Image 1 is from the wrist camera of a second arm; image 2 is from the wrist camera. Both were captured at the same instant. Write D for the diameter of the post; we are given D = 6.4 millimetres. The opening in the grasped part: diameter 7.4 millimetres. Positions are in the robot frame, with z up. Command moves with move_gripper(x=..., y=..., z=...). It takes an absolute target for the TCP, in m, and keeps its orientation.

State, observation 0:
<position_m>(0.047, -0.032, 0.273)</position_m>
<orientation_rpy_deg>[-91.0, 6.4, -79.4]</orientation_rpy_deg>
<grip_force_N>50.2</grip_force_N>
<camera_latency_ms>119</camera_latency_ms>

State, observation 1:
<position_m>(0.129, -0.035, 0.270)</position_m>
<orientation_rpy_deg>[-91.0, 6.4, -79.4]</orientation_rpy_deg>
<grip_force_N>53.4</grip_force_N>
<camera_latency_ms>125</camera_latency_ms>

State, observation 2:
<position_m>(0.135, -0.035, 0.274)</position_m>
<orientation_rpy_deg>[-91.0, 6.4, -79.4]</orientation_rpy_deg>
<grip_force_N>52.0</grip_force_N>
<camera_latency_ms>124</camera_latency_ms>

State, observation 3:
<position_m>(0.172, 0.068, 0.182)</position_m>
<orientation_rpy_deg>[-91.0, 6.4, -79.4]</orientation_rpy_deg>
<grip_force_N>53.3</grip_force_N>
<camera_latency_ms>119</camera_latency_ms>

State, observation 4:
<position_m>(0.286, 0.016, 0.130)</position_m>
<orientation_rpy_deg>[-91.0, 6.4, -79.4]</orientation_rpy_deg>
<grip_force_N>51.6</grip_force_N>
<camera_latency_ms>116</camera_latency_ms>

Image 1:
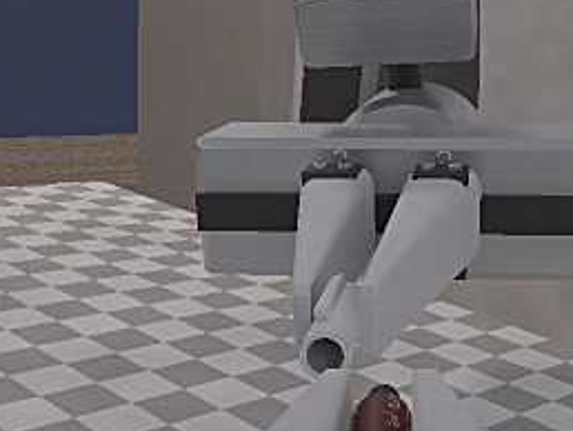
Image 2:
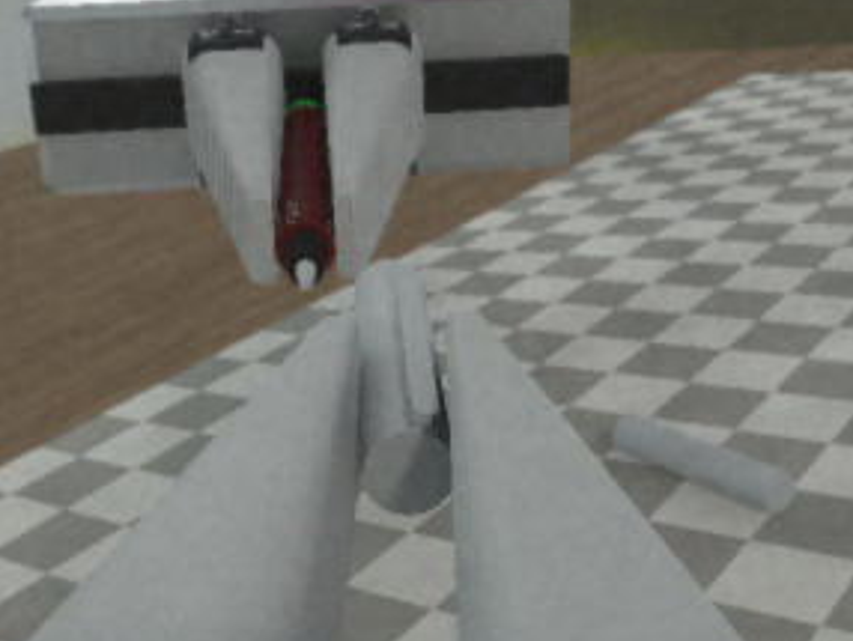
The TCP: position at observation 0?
(0.047, -0.032, 0.273)
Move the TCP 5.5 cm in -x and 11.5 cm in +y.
move_gripper(x=0.231, y=0.131, z=0.130)
